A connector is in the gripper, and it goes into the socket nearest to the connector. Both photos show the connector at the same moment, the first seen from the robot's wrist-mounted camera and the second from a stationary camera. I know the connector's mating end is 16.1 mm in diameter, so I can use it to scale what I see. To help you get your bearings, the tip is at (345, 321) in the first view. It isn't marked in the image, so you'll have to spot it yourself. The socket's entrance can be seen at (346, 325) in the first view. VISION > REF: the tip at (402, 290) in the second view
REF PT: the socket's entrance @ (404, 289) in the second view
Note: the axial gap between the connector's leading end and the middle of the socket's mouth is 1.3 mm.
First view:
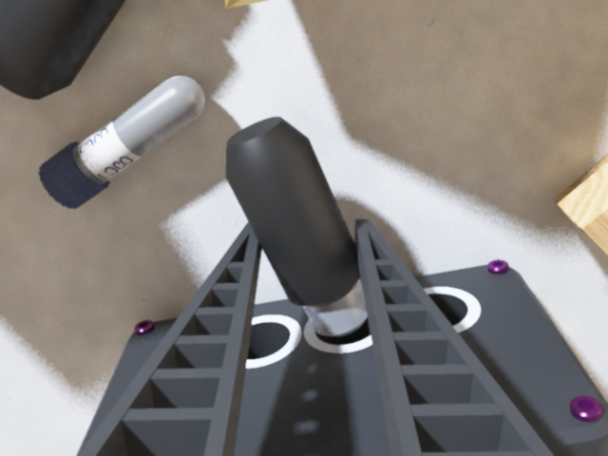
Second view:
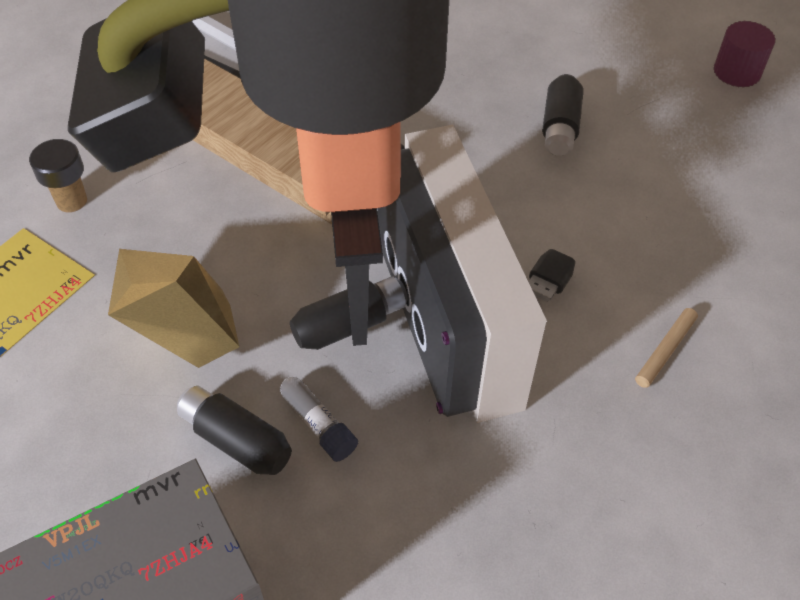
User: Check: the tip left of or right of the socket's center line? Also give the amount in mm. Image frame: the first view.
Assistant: 0.1 mm left
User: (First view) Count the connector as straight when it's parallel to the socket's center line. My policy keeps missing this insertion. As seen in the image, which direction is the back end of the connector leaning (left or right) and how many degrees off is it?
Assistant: Left, 12 degrees
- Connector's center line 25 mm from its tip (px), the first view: (307, 243)
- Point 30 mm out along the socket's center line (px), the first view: (325, 223)
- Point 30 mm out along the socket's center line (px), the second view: (344, 303)
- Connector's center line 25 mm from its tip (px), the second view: (355, 309)
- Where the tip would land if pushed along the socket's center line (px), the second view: (404, 289)
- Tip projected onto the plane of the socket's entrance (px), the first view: (346, 326)
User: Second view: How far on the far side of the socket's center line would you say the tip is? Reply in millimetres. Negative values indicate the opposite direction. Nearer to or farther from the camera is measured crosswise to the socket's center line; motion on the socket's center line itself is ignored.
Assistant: -0.2
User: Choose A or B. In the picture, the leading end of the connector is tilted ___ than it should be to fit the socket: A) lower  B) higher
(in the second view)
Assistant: B
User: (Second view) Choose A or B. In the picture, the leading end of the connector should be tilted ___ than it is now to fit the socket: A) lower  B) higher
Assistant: A
